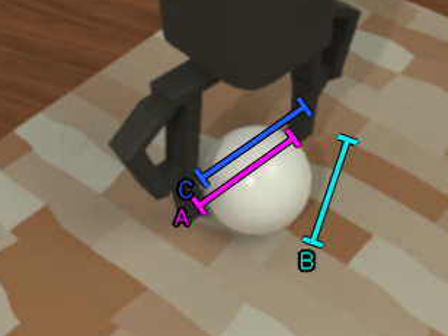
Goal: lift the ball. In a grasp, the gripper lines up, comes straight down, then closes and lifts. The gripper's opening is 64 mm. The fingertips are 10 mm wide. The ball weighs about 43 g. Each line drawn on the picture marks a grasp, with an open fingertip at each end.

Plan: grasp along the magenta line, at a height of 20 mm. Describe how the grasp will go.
It's held firmly, and lifts cleanly.
